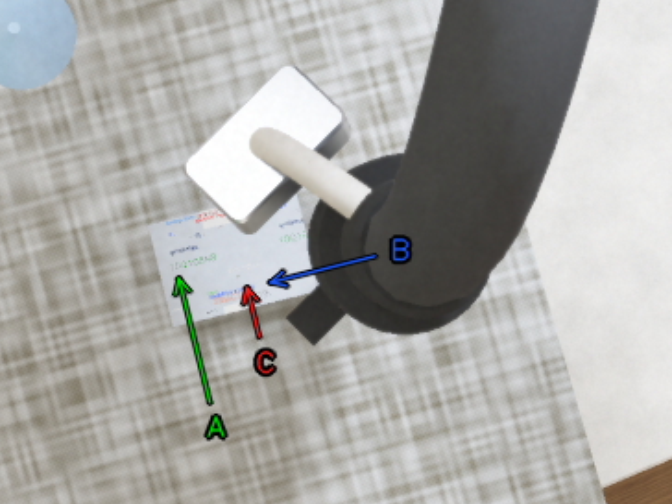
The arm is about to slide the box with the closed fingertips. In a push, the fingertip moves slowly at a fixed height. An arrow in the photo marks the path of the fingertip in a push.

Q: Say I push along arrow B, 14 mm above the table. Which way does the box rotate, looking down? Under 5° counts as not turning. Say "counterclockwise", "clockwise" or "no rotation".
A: clockwise
